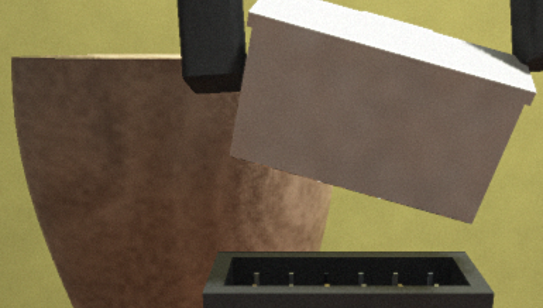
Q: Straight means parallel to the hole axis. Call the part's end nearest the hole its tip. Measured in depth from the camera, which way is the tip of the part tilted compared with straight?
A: Away from the camera

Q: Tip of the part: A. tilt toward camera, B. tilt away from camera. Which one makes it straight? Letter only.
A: A

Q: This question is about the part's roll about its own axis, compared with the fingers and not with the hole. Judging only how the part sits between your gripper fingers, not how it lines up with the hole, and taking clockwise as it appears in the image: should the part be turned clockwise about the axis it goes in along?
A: No

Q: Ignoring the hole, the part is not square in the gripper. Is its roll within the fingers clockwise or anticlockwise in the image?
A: Clockwise

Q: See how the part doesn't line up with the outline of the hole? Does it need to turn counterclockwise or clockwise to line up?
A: counterclockwise

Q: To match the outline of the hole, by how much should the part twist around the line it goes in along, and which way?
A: Anticlockwise, 7°.

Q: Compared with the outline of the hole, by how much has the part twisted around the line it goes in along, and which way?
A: Clockwise, 7°.

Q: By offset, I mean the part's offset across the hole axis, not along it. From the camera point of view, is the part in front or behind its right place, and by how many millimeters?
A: Behind, 2.7 mm

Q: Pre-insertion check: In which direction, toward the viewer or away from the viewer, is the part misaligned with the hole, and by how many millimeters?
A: Away from the viewer, 2.7 mm

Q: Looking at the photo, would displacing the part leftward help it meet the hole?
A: Yes

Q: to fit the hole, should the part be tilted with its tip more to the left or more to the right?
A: right

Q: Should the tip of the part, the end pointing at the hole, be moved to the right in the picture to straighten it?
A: Yes
